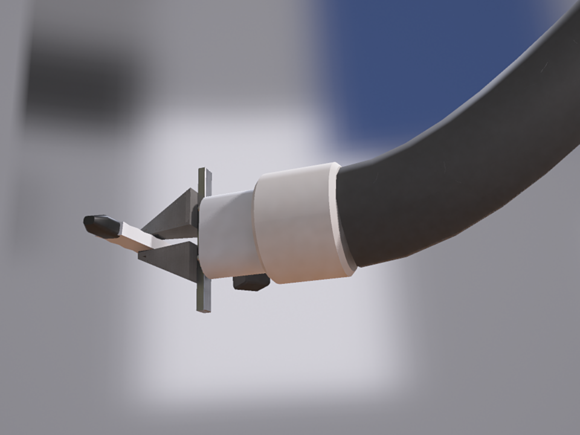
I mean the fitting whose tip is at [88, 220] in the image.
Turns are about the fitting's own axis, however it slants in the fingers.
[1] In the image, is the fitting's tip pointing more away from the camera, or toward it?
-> toward
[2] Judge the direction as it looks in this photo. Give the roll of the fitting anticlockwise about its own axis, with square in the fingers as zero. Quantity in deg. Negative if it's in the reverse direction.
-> -5
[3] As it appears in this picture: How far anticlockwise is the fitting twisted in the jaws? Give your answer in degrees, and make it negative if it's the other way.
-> -5
